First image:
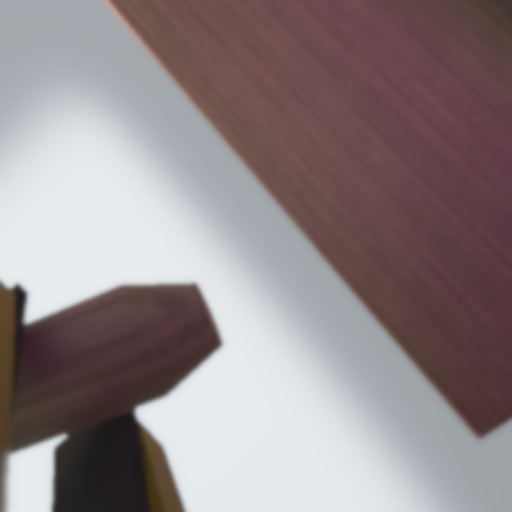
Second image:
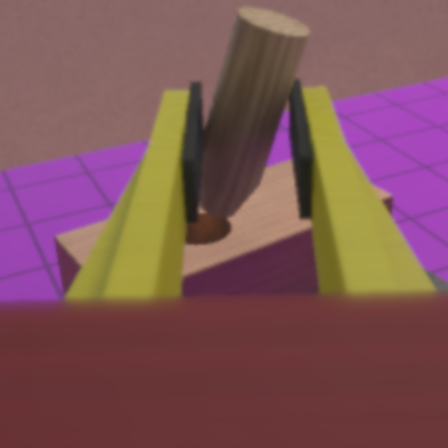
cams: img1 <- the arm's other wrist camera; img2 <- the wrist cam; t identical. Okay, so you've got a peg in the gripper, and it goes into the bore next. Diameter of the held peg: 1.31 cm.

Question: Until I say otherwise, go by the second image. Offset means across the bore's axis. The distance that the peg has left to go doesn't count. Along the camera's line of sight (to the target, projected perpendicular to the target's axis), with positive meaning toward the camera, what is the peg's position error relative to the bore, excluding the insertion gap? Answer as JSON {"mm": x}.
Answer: {"mm": 14.2}
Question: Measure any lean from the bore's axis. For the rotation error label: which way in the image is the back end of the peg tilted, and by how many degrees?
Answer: Right, 17.1°
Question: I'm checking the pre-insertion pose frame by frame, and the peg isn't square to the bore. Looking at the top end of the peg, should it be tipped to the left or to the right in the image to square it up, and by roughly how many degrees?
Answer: To the left, about 17.1°
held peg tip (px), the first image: (210, 313)
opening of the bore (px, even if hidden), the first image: (305, 225)
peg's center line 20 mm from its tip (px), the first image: (44, 378)
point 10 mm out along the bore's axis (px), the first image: (240, 276)
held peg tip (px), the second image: (217, 207)
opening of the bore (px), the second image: (200, 228)
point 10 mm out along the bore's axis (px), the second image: (197, 188)
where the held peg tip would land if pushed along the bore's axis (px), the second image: (219, 262)
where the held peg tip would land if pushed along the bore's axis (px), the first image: (306, 239)
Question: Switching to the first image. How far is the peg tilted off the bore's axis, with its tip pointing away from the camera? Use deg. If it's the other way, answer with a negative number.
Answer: +7.0
